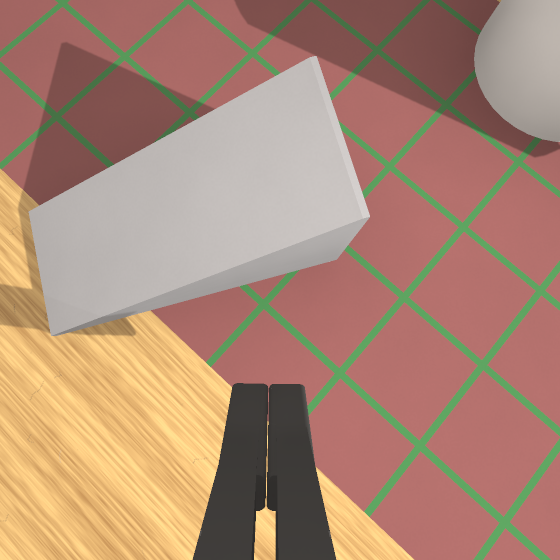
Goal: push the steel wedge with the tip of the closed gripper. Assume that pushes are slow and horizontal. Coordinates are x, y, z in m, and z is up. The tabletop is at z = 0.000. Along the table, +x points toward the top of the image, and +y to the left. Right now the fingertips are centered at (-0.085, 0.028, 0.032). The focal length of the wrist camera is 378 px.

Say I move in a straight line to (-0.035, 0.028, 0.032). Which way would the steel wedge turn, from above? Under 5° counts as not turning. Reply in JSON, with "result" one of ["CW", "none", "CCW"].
{"result": "CCW"}

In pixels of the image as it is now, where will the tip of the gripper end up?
(268, 228)

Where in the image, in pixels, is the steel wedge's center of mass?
(219, 211)
